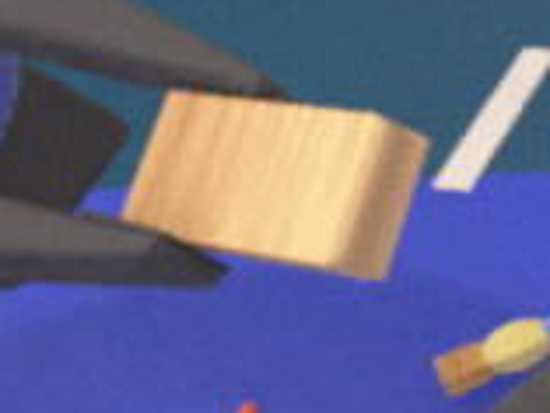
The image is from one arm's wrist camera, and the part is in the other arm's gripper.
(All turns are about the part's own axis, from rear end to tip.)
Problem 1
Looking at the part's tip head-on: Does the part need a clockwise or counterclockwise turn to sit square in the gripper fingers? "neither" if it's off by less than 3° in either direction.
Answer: clockwise

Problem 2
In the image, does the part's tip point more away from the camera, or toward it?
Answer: toward
